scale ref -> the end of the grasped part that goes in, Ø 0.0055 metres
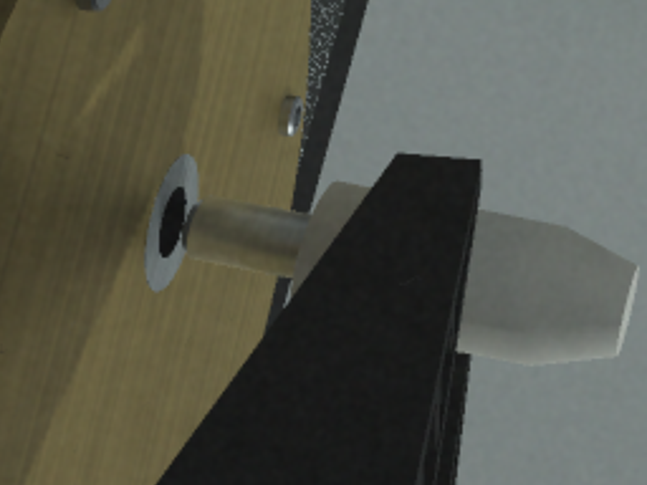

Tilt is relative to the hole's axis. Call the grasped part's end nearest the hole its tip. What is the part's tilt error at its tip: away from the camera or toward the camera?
The tip is off by 2° away from the camera.
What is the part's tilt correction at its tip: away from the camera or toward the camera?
The tip needs 2° toward the camera.
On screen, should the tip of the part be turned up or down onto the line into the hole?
down
